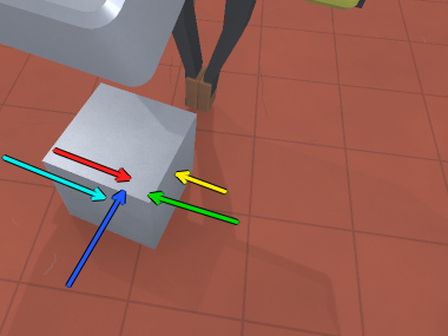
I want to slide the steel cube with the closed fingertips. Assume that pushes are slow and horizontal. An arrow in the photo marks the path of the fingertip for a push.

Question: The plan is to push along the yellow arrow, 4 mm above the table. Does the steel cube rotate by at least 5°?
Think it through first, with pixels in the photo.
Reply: The push goes from (225, 191) to (177, 174).
In the photo, it goes mostly left.
The center of mass is at (128, 167). Projected to the push's height, it's at (132, 188).
The push's line passes above the center of mass.
Pushing left, above the center of mass, turns it counterclockwise.
Answer: Yes.
